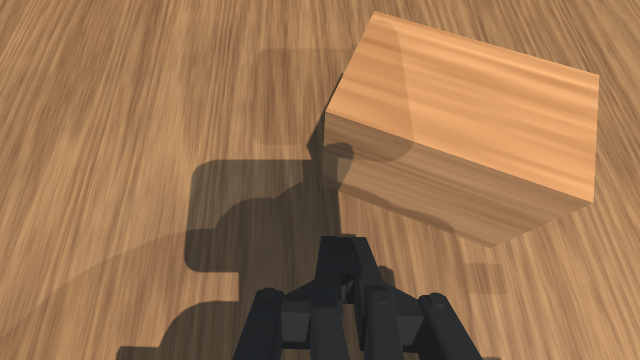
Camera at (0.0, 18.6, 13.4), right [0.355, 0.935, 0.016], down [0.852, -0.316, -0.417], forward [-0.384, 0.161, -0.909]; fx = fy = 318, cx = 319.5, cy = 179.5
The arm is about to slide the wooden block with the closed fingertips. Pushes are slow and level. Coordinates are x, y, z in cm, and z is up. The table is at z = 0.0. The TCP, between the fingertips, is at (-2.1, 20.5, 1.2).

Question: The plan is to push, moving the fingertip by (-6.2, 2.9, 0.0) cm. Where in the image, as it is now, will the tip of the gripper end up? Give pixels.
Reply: (348, 106)

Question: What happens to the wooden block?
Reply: It slides, and turns clockwise by about 45° (seen from above).

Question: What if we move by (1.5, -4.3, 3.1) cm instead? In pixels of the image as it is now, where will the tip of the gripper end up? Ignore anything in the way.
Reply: (219, 339)

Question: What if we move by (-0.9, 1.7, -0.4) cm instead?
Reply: (371, 218)

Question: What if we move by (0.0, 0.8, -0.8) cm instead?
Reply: (358, 248)
